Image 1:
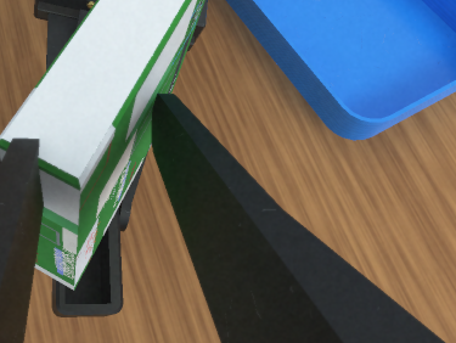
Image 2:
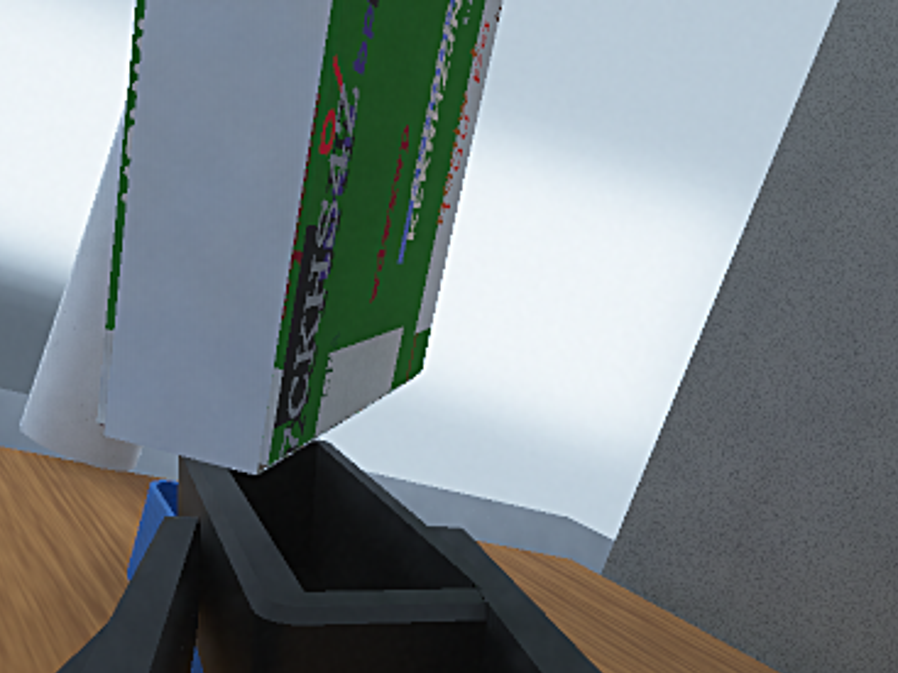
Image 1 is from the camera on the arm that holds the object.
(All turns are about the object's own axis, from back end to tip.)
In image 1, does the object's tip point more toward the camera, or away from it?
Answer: Away

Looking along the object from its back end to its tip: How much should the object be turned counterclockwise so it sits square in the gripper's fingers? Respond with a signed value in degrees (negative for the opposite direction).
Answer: 28
